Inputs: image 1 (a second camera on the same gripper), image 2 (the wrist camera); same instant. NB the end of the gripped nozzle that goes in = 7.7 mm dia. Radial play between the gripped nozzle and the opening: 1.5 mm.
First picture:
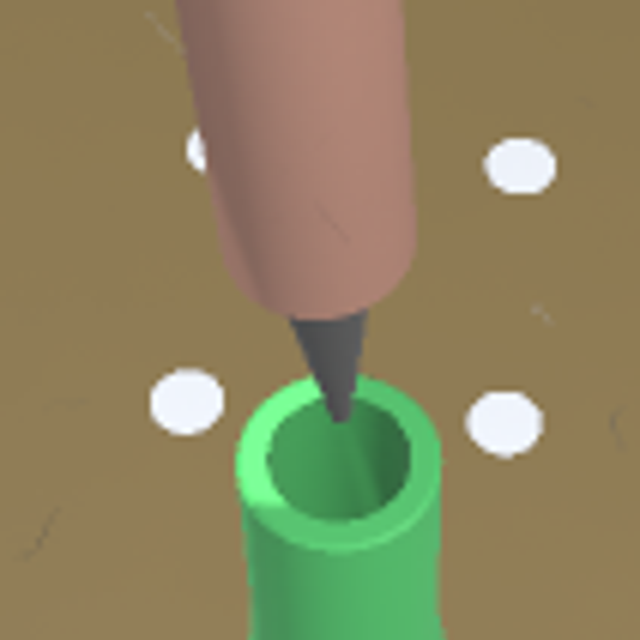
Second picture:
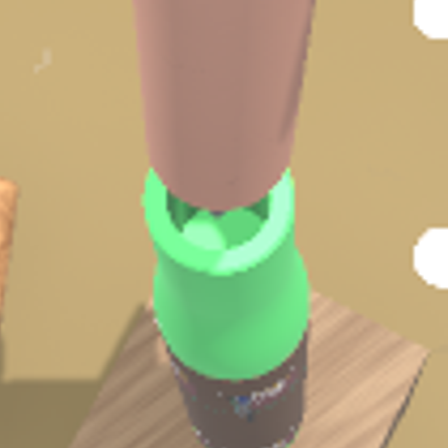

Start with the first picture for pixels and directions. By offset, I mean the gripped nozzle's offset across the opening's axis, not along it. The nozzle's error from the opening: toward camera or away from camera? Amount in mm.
Away from camera, 2.0 mm.
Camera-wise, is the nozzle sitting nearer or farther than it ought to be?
farther
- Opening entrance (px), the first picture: (339,458)
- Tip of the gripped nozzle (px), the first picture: (340,414)
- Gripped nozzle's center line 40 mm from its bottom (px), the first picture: (297,68)
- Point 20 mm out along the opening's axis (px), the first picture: (333,307)
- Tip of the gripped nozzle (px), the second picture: (217,210)
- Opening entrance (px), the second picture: (218,198)
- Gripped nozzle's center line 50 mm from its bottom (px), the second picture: (223,22)
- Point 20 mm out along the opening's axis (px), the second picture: (211,138)
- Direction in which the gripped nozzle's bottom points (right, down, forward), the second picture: [-0.09, 0.16, 0.98]
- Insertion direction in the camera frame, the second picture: [-0.04, 0.15, 0.99]
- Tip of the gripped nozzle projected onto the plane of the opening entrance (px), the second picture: (218,217)
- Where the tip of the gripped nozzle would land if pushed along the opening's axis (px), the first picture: (341,434)
